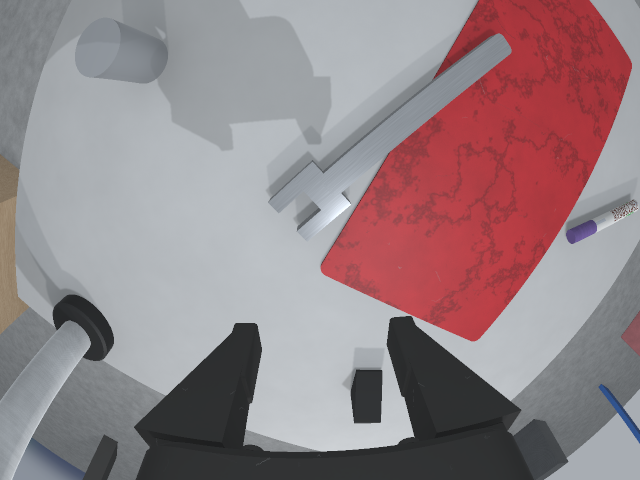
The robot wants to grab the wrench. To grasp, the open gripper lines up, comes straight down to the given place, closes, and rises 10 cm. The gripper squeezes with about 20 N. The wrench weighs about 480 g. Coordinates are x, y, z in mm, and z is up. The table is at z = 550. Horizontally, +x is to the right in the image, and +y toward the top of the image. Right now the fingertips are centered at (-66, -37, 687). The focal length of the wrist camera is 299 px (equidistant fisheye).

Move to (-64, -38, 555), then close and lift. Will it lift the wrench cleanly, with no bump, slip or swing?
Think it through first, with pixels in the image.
Open fingertips: (289, 226) and (354, 223)
Their height above the table: 5 mm
Way in: clear.
The fingers overlap it by 7 mm from their tips.
Width at the pads: 29 mm
Once gripped, the pads press on it about 10° from head-on.
Weight: about 480 g
Center of mass: (394, 129), 97 mm horizontally from the middle of where it's gripped
That's more twist than the pads can resist.
Answer: No.
